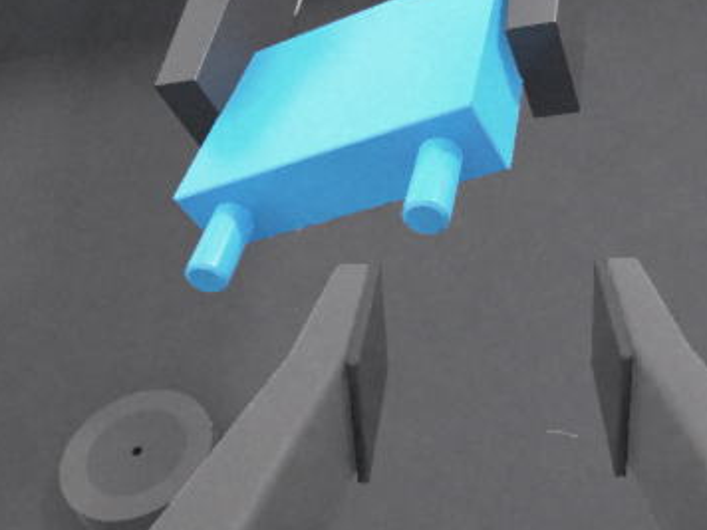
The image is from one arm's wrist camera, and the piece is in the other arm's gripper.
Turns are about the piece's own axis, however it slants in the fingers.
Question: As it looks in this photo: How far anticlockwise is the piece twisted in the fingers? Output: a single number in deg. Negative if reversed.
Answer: 11.2
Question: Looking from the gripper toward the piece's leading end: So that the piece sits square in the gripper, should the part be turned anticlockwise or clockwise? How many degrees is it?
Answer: Anticlockwise, 11.2 degrees
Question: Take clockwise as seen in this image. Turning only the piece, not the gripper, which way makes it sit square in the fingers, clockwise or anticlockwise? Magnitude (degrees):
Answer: Clockwise, 11.2 degrees
